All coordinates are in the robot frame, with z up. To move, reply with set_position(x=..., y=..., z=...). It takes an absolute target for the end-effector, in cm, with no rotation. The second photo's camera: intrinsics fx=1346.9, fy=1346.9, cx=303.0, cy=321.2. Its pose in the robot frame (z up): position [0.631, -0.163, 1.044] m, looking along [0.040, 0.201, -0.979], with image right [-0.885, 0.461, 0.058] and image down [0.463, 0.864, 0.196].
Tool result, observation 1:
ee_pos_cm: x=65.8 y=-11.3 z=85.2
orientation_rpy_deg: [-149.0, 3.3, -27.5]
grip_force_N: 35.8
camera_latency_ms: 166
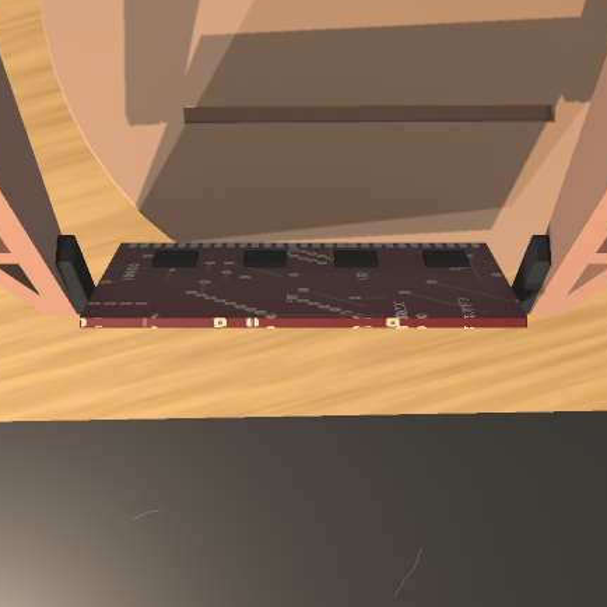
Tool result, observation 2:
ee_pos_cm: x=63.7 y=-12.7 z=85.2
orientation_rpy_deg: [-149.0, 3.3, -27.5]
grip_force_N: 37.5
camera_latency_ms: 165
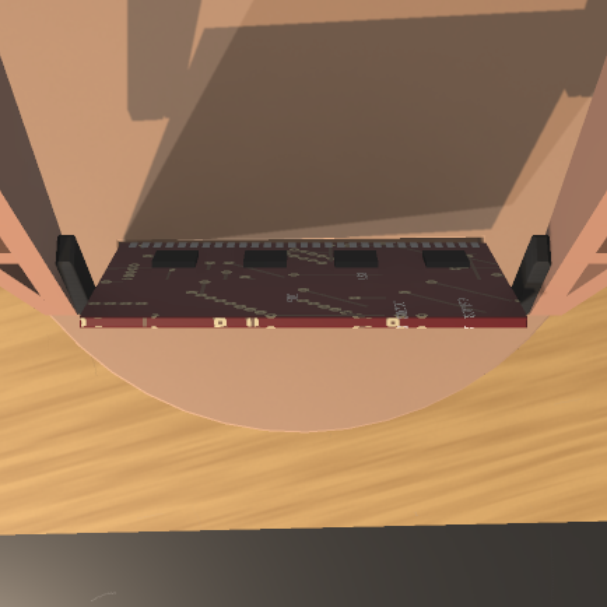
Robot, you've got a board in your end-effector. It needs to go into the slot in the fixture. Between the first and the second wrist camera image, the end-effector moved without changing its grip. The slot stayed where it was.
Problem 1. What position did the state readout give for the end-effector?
x=63.7 y=-12.7 z=85.2
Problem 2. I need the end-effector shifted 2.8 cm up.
set_position(x=63.7, y=-12.7, z=88.0)
